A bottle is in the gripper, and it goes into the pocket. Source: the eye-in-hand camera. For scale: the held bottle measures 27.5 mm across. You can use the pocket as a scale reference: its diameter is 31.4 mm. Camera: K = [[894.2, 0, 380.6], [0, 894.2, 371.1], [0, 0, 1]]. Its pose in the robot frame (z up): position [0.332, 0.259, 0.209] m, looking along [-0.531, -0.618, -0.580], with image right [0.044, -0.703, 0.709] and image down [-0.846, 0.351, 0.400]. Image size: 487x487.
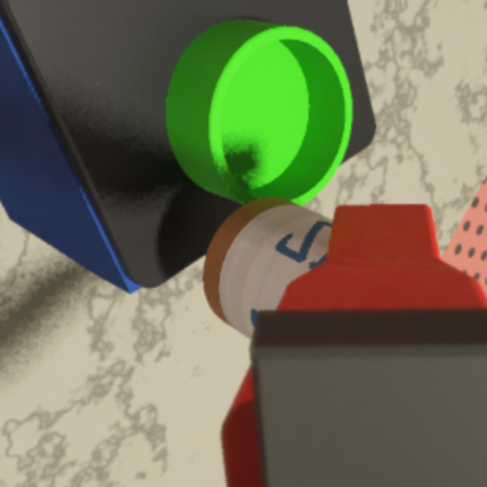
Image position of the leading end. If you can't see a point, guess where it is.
(255, 260)
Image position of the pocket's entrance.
(286, 123)
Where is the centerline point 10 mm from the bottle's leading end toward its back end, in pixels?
(286, 277)
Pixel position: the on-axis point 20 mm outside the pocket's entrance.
(355, 141)
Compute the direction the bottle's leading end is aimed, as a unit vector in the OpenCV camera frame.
[-0.68, -0.40, 0.61]
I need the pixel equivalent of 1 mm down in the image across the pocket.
5.2
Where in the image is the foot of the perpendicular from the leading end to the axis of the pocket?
(294, 125)
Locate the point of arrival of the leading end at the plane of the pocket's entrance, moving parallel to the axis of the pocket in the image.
(247, 257)
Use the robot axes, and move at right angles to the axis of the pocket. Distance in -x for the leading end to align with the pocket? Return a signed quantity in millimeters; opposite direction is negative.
-25
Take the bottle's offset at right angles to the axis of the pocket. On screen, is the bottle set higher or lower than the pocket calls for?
lower
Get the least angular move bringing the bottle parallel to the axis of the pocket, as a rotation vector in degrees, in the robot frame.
[1, 4, 0]
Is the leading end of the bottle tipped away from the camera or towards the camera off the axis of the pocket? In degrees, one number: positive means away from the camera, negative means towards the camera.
-1
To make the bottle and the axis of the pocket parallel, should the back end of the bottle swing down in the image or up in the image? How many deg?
up, 4°
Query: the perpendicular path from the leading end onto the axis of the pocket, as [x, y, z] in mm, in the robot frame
[24.8, -11.9, -1.6]
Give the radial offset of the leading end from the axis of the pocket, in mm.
28 mm
